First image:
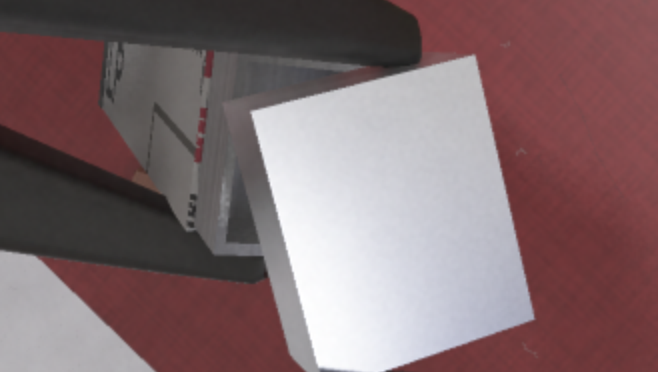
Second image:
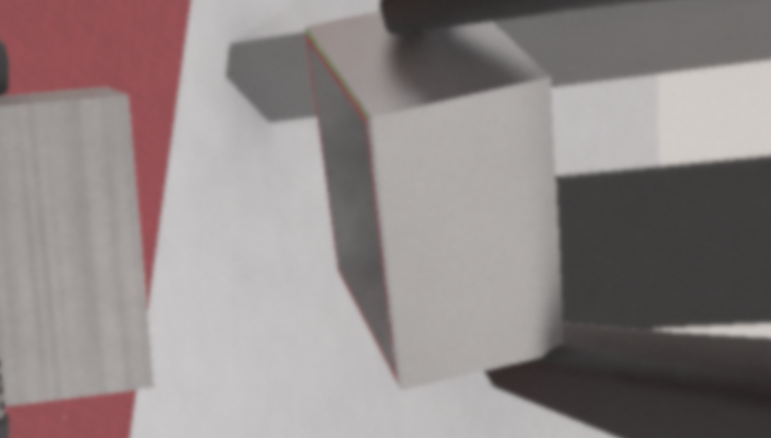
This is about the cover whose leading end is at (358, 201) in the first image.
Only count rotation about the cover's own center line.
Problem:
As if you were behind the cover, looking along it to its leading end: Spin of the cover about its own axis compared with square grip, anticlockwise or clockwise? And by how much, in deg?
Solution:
anticlockwise, 15°
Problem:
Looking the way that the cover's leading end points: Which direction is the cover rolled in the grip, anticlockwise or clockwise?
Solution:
anticlockwise
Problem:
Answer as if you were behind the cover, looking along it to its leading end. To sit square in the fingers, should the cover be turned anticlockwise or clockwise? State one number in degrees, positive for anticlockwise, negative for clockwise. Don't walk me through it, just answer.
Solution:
-15
